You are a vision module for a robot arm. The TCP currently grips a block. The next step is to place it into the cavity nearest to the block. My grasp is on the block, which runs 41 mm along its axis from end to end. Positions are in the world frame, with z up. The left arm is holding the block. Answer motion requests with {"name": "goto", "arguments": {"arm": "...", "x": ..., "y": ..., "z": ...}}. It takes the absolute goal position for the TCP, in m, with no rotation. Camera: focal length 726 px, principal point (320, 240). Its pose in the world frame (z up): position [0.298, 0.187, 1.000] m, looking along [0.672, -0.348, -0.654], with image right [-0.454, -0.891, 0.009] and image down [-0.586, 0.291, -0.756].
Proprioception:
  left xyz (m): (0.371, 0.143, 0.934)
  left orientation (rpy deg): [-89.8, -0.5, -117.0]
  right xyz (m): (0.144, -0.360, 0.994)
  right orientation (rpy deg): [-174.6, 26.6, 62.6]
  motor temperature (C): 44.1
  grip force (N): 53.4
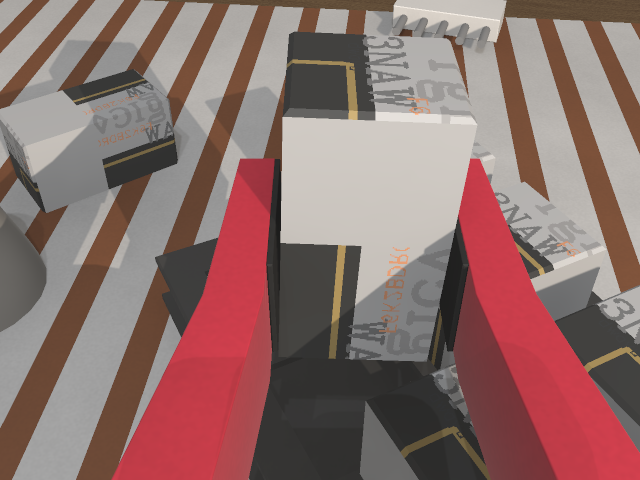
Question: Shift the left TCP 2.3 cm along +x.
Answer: {"name": "goto", "arguments": {"arm": "left", "x": 0.394, "y": 0.143, "z": 0.934}}
